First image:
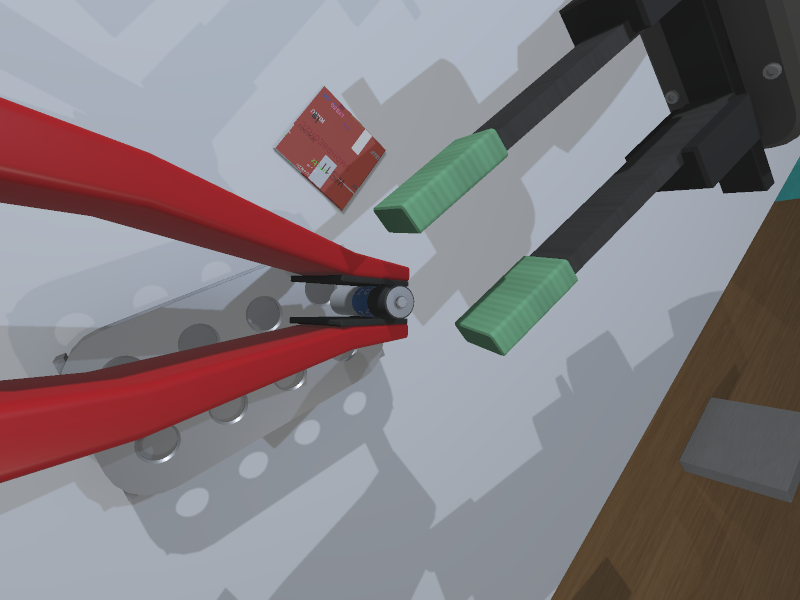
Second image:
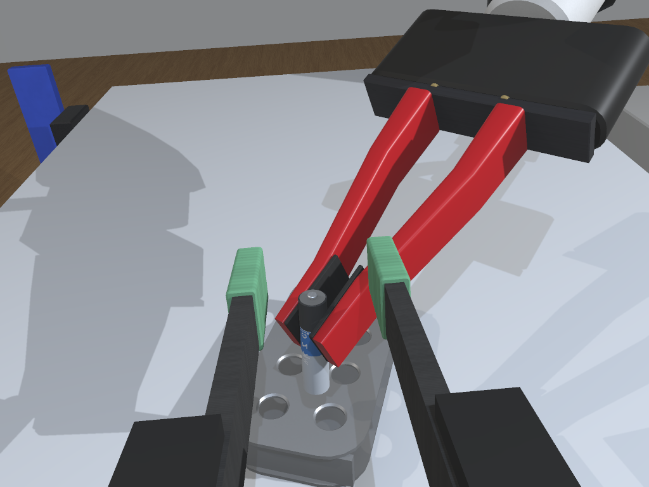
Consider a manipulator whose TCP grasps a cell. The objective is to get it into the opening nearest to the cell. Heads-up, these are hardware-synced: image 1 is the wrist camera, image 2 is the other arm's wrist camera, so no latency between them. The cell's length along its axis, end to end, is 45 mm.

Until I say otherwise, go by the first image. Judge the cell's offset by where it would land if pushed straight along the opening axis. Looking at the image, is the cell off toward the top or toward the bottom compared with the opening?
It's off toward the bottom of the image.
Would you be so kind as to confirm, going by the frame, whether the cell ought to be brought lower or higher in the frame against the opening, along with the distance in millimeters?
Higher, 5 mm
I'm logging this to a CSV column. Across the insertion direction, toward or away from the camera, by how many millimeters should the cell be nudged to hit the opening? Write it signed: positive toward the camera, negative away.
2
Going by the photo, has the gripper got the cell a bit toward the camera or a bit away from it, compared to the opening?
A bit away from the camera, 2 mm.
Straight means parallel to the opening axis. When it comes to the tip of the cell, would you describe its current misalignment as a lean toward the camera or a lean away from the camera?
Away
